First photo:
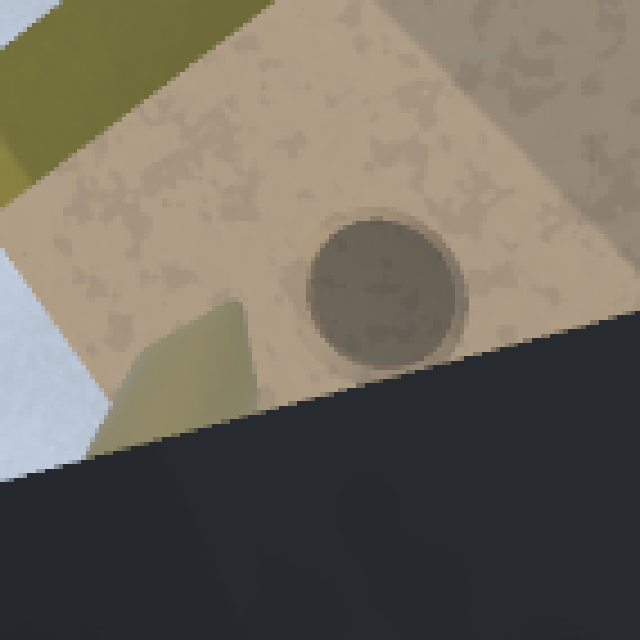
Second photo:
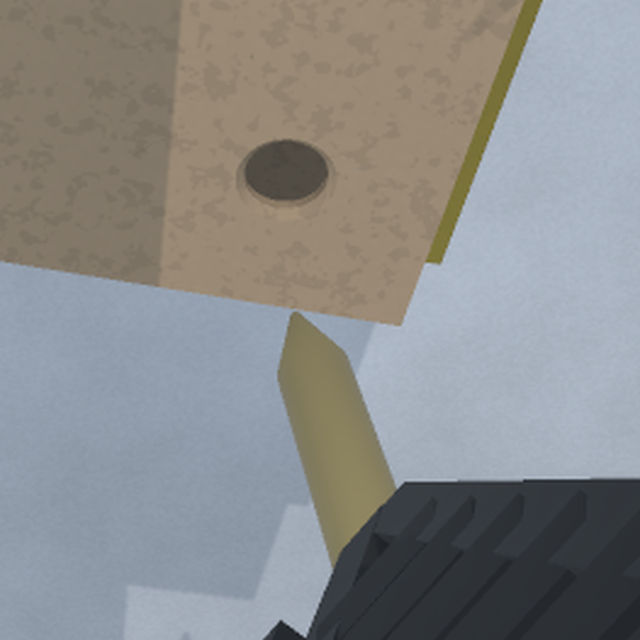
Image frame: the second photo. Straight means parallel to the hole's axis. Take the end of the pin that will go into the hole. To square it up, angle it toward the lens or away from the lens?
Toward the lens
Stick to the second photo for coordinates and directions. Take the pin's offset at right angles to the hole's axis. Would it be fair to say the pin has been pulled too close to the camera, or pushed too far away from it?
pushed
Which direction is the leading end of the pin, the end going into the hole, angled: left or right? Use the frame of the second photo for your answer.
left
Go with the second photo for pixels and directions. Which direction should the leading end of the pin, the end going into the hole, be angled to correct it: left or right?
right
